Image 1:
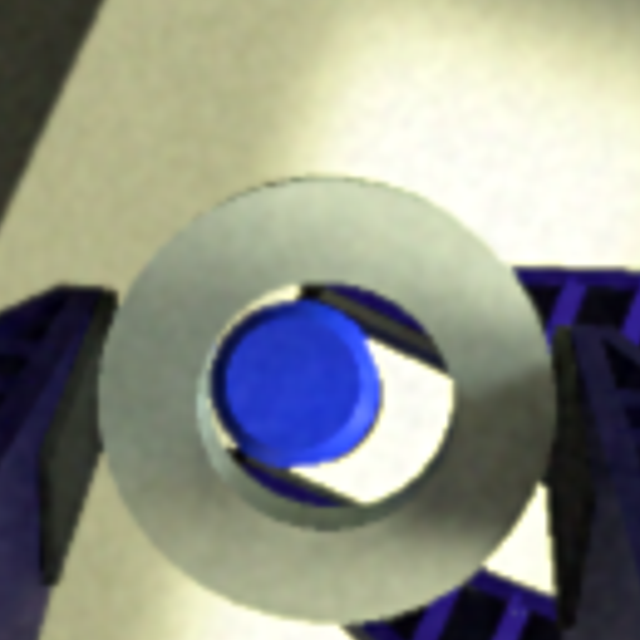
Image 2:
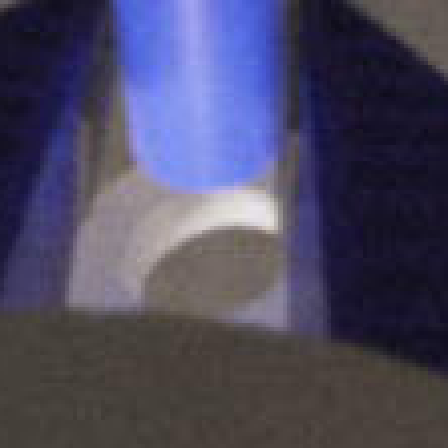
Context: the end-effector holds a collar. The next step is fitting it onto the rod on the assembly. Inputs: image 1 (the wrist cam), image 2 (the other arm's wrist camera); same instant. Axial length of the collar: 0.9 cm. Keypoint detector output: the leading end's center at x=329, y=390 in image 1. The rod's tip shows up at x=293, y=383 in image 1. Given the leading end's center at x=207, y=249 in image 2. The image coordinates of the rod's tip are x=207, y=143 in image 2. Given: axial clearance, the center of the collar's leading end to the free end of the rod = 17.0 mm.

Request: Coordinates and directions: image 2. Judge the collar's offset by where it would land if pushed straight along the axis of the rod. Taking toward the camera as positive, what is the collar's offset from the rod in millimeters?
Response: 4.1 mm

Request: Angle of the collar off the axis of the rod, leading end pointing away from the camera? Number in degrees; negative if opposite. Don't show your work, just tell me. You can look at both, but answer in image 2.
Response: 5.0

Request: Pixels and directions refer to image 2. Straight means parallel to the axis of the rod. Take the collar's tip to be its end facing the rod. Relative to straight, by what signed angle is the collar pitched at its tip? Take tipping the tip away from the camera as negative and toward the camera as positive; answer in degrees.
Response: -5.0°

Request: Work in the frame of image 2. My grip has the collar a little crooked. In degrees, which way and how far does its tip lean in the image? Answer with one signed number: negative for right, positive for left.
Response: 11.0°

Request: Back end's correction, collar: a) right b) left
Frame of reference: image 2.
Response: b

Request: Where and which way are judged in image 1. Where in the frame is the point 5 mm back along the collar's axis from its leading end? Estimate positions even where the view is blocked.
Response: x=327, y=400

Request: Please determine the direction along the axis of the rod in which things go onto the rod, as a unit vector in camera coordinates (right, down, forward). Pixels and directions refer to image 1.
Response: [0.01, 0.28, 0.96]

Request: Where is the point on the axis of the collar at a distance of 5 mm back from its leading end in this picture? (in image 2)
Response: x=216, y=272

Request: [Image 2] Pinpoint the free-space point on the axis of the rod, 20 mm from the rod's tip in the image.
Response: x=215, y=238

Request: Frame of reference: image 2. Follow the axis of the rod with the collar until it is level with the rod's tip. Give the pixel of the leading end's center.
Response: x=199, y=169

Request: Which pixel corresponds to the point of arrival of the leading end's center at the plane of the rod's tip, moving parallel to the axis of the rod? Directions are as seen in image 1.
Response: x=332, y=394
